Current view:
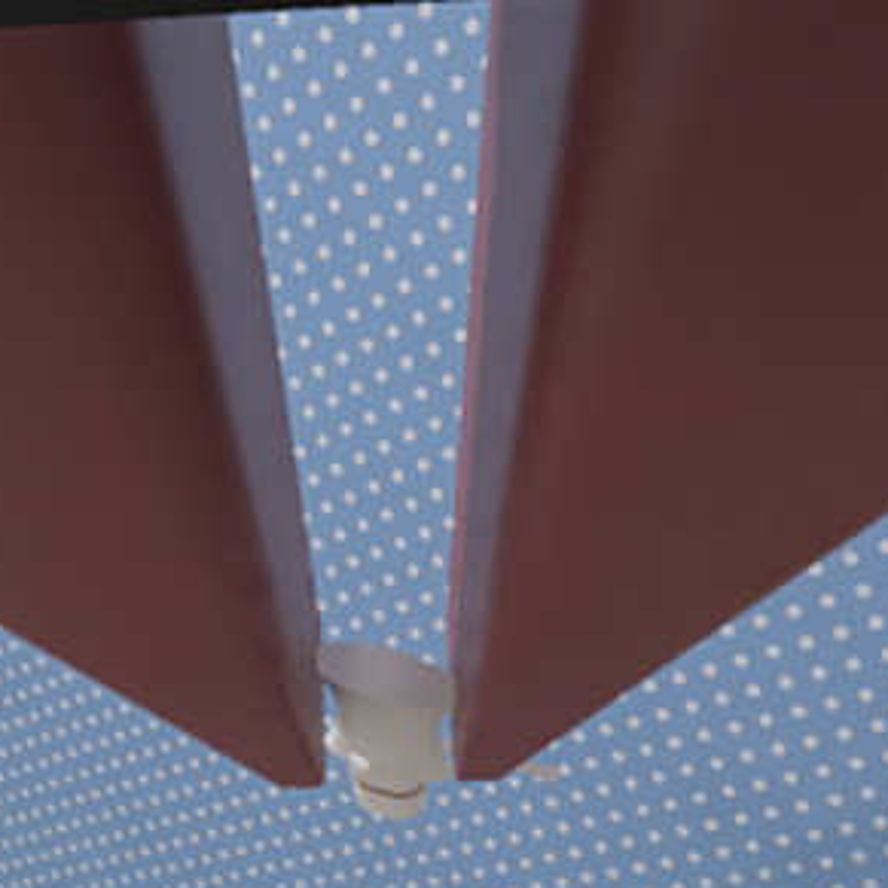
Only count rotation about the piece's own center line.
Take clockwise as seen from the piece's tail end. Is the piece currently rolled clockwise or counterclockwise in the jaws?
clockwise
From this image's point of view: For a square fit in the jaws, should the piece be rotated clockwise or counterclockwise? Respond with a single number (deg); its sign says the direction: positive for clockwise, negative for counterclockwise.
-18
